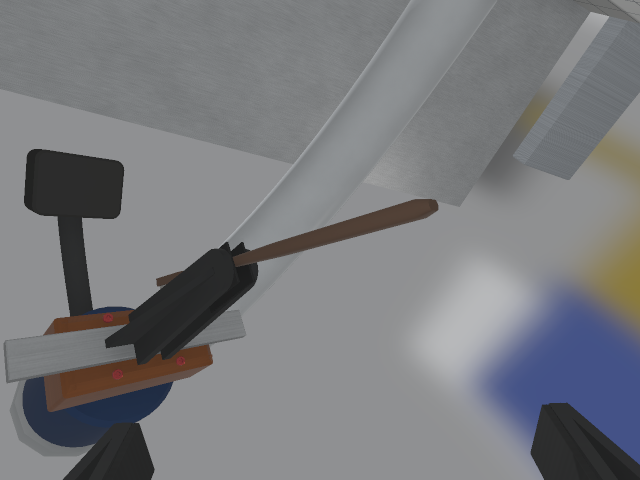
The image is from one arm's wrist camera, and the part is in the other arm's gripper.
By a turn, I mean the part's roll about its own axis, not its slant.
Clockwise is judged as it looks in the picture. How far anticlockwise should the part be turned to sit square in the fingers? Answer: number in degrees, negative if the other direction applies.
-2
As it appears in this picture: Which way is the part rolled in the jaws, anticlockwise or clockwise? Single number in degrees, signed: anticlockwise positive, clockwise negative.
+2
